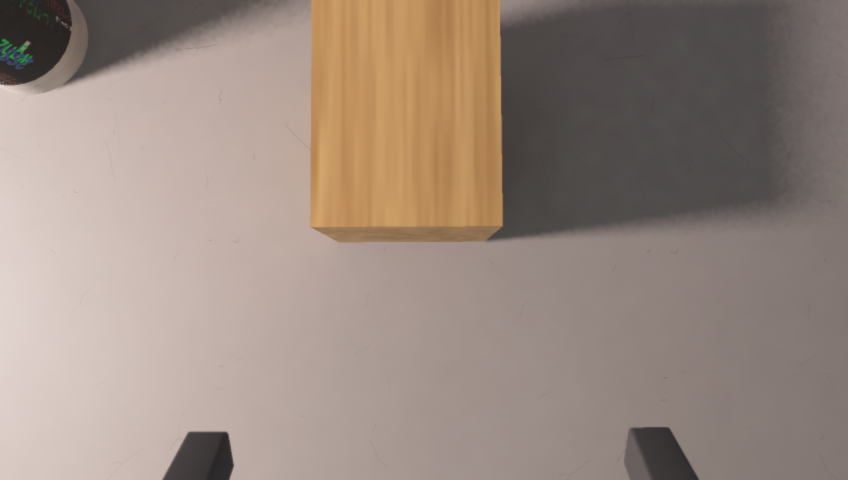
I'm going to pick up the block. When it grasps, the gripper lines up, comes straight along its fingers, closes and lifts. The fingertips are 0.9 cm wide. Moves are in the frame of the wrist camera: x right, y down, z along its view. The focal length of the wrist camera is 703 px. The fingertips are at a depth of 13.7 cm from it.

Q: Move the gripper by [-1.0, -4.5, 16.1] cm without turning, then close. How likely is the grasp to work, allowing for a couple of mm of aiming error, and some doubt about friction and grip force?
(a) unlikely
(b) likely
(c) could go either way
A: b

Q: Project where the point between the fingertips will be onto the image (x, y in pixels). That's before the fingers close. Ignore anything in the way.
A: [403, 228]

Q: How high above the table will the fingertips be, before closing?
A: 1.6 cm
